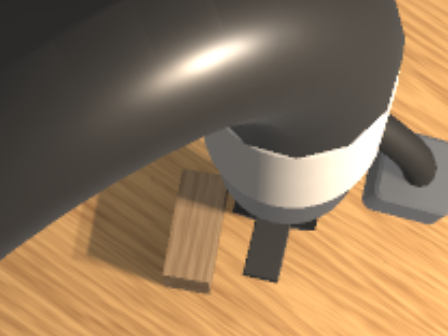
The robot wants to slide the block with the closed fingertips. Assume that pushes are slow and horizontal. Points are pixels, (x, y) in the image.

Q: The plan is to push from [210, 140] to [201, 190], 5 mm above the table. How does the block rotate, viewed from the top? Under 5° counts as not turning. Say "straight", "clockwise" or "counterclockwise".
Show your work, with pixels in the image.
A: In the image, it goes mostly down.
The center of mass is at [196, 232].
The push's line passes through the center of mass.
Pushing down, through the center of mass, slides it with almost no turn.
Answer: straight
